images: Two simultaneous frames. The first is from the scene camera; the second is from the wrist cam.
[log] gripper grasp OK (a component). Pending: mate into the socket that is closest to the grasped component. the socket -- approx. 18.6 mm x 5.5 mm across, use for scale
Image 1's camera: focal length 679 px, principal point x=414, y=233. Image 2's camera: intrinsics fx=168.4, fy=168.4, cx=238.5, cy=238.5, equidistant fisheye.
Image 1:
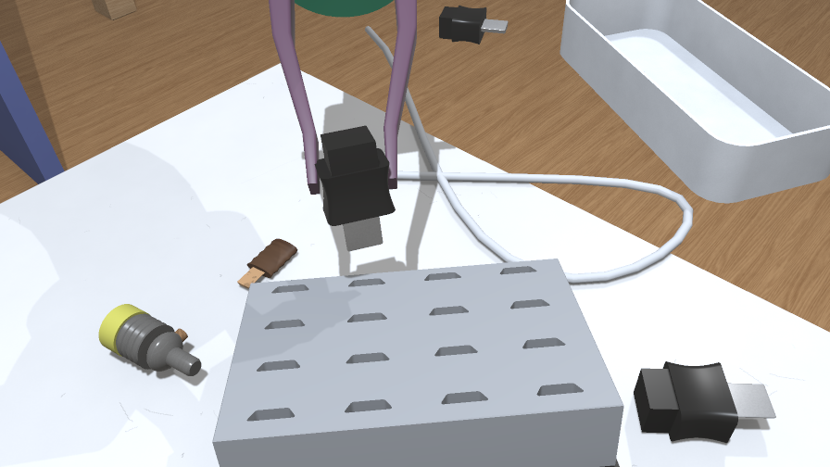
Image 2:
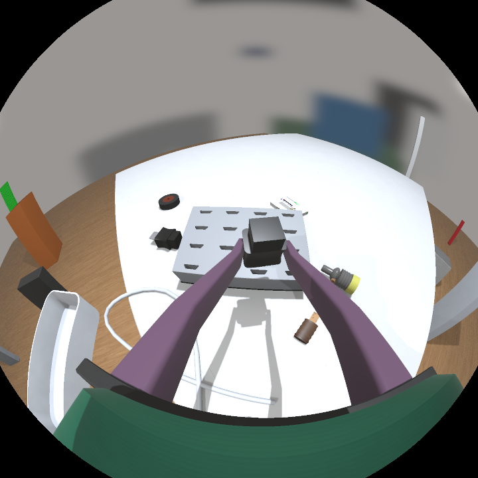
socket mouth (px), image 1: x=366, y=282
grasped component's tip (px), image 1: x=364, y=245
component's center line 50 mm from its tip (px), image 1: x=349, y=151
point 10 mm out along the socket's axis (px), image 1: x=364, y=265
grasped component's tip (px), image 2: x=259, y=264
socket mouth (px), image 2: x=258, y=272
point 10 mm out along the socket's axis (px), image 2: x=259, y=268
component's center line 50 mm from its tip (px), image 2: x=265, y=234
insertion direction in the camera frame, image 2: [0.05, 0.56, 0.82]
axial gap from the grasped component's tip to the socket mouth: 20.8 mm
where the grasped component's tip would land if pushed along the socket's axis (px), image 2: x=257, y=273
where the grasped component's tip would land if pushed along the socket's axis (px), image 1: x=368, y=280

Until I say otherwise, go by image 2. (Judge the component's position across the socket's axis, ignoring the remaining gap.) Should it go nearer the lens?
No

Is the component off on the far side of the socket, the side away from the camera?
No

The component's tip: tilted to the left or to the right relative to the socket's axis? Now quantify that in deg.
left, 3°

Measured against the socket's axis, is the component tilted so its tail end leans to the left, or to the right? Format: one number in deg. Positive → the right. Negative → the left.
3

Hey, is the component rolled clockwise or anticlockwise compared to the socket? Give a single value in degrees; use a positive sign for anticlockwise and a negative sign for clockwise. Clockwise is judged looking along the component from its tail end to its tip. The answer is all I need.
12

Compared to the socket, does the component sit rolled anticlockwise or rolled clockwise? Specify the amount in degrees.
anticlockwise, 12°

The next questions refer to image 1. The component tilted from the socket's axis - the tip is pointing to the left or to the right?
right

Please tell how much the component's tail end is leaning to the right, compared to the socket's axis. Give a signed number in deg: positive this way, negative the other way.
-3
